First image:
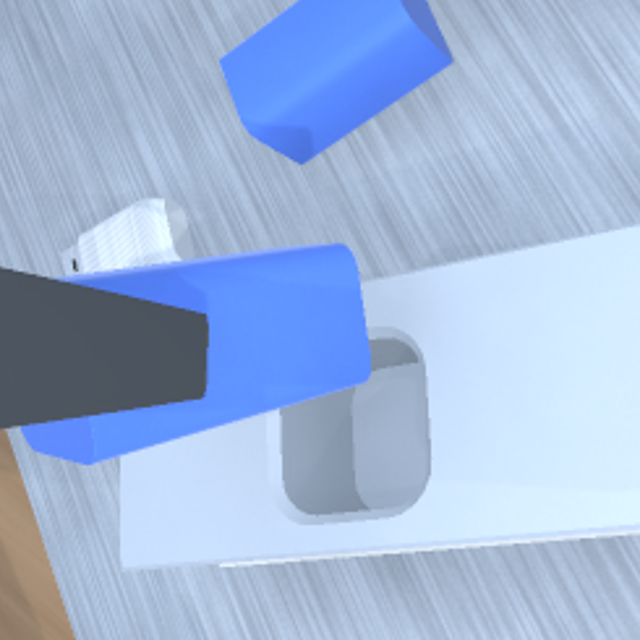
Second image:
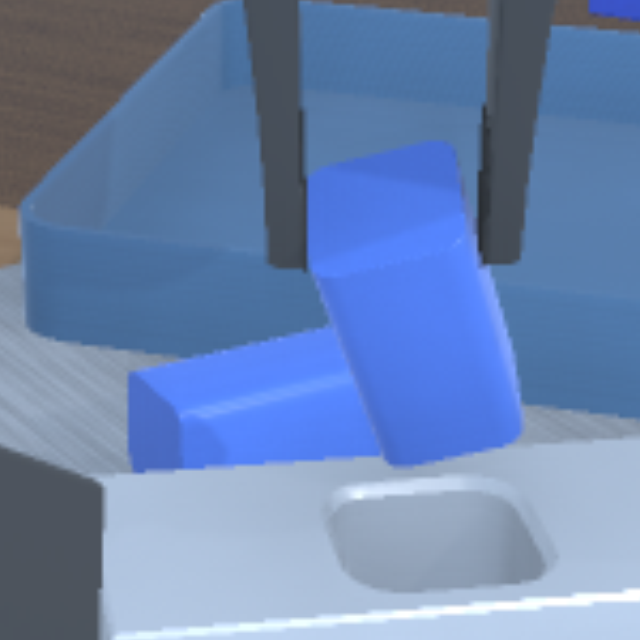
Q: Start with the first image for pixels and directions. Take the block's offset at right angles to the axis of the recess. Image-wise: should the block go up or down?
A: Down
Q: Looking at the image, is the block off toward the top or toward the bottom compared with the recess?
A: It's off toward the top of the image.
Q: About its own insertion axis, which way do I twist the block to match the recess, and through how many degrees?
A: Counterclockwise, through 11 degrees.
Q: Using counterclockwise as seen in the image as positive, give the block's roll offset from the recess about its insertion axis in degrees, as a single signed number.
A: -11
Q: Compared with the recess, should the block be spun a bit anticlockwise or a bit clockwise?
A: anticlockwise
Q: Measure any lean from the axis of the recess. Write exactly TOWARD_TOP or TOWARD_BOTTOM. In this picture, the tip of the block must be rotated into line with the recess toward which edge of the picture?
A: TOWARD_BOTTOM
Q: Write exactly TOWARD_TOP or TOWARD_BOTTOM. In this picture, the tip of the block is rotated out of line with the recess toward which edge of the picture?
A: TOWARD_TOP
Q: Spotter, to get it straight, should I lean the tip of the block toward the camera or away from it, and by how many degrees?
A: Away from the camera, 15°
